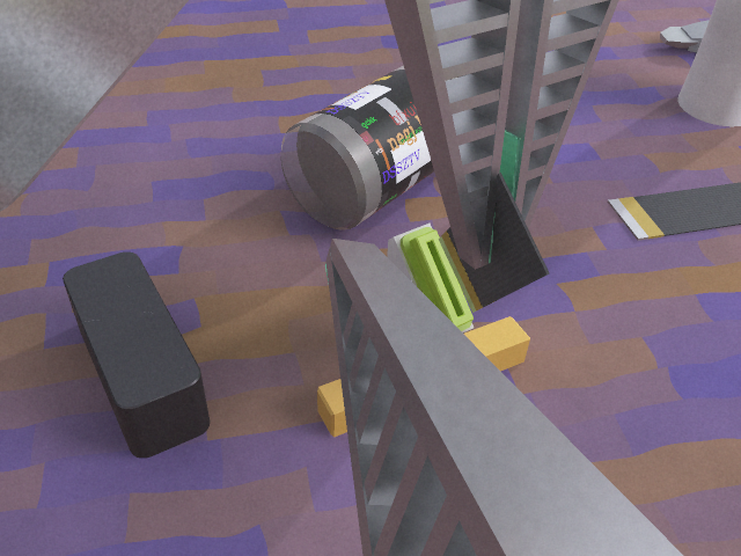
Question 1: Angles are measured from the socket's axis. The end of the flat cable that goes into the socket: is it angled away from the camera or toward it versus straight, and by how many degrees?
Away from the camera, 15°
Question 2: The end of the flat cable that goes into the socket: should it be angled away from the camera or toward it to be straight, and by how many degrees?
Toward the camera, 15°
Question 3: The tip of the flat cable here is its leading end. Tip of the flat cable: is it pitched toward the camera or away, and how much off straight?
Away, 15°
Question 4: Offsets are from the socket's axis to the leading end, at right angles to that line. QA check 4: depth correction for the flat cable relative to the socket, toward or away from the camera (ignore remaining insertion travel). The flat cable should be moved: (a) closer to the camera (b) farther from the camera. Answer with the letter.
b
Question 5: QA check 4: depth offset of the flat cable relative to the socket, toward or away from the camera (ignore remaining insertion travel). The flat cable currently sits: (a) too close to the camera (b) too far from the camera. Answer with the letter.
a
